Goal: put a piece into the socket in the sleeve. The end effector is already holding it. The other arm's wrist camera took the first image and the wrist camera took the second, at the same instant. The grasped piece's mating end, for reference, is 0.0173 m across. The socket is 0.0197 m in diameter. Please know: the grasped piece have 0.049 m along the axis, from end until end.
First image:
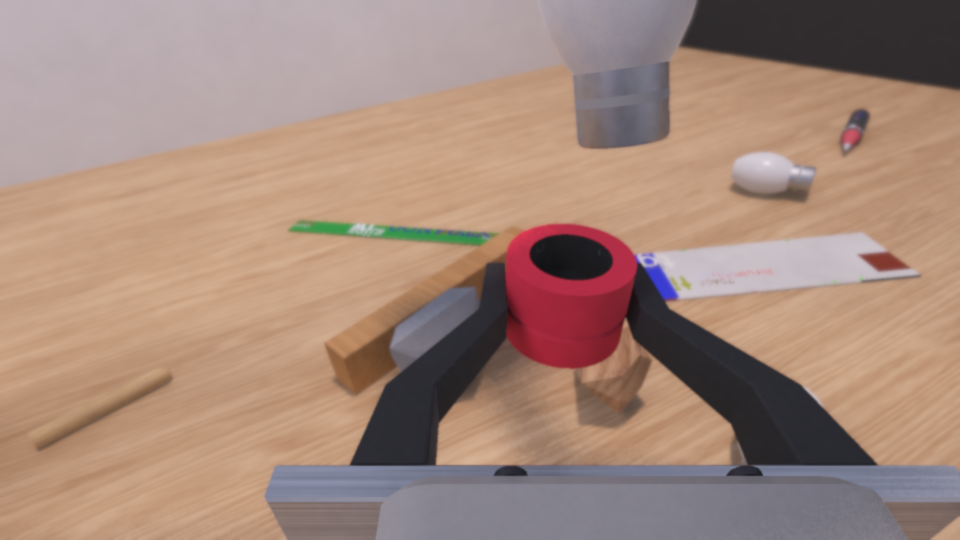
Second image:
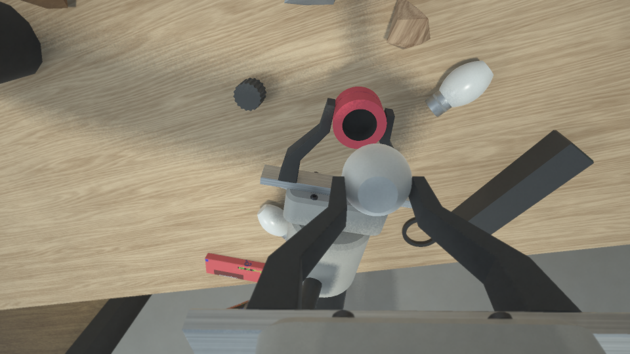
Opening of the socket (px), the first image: (570, 255)
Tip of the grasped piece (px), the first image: (622, 140)
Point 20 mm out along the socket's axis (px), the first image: (581, 178)
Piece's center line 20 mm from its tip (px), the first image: (618, 28)
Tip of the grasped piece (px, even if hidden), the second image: (373, 160)
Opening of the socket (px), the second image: (359, 125)
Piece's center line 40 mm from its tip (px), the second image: (376, 187)
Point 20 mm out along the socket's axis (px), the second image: (362, 141)
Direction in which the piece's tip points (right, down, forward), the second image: [0.14, -0.31, 0.94]
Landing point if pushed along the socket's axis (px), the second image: (368, 133)
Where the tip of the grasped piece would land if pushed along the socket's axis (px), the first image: (600, 265)
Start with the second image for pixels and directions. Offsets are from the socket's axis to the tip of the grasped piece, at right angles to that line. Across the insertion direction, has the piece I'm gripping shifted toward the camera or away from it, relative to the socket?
It has shifted away from the camera.
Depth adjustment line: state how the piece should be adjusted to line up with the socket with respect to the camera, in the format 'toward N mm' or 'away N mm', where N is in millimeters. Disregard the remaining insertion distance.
toward 6.2 mm
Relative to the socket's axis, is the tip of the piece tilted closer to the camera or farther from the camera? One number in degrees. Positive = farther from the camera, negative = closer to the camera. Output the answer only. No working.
16
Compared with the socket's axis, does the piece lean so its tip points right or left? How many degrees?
Right, 2 deg
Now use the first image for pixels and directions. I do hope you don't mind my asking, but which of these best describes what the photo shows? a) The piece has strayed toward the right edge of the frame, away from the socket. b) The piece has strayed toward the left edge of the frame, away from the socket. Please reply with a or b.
a
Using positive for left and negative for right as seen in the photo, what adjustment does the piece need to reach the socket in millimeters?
+7.0 mm
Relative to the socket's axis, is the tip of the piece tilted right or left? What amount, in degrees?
Right, 12 deg
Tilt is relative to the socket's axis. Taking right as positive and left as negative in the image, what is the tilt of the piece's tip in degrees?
12°
